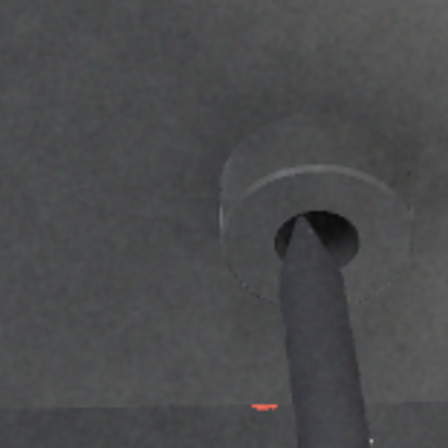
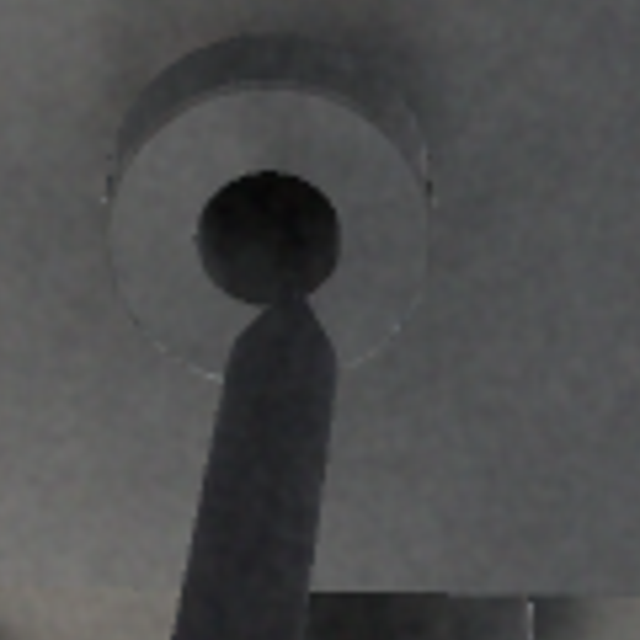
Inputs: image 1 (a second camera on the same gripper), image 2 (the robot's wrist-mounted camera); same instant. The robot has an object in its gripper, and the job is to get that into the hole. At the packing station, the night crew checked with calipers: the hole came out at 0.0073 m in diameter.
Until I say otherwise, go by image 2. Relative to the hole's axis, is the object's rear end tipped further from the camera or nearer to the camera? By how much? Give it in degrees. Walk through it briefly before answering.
If it were straight, the object would be seen about 24° from end-on
It's seen about 26° from end-on
Its rear end leans 26 - 24 = 2° further from the camera, so its tip points nearer to the camera
Answer: 2° further
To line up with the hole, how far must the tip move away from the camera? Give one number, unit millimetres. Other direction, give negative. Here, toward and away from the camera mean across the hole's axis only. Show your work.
Image 2: tip at (294, 294), hole at (269, 239)
Image 1: tip at (301, 219), hole at (317, 243)
Let g be the gap along the axis, d the offset away from image 2's camera, and s the offset to the right in image 2
s ≈ 1.3 mm
In image 2 it looks 2.7 mm out along the axis: 0.38 g + 0.92 d - 0.01 s = 2.7
In image 1 it looks -2.0 mm out along the axis: 0.67 g - 0.74 d + 0.01 s = -2.0
Solving: g = 0.2 mm, d = 2.9 mm
Answer: -2.9
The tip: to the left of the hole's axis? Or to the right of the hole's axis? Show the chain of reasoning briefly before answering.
Tip at (294, 294), hole at (269, 239)
Gap along the axis ≈ 0.2 mm
Pushed straight in, it lands at (294, 293)
Its miss has a component of 25.3 px to the right
Scale that way ≈ 20.14 px/mm
Offset = 25.3 / 20.14 = 1.3 mm
Answer: right
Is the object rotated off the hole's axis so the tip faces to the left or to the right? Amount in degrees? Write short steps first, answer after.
Tip at (294, 294)
30 mm back along its center line: (243, 607)
If it were straight, that would be at (300, 587)
The difference has a component of 58.0 px to the left
At about 24.36 px/mm, that's 58.0 / 24.36 = 2.4 mm
Its rear end leans asin(2.4 / 30) = 5° that way, so its tip points to the right
Answer: 5° right
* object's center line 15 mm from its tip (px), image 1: (319, 342)
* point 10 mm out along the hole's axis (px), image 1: (320, 326)
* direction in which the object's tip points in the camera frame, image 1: [-0.07, -0.67, 0.74]
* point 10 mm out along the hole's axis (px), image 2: (269, 322)
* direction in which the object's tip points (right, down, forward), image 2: [0.09, -0.39, 0.92]
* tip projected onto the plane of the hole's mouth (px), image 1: (301, 217)
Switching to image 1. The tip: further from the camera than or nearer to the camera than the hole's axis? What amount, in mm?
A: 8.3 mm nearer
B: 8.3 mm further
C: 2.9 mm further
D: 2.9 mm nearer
D
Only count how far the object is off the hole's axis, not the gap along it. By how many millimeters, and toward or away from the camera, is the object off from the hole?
2.9 mm toward the camera.
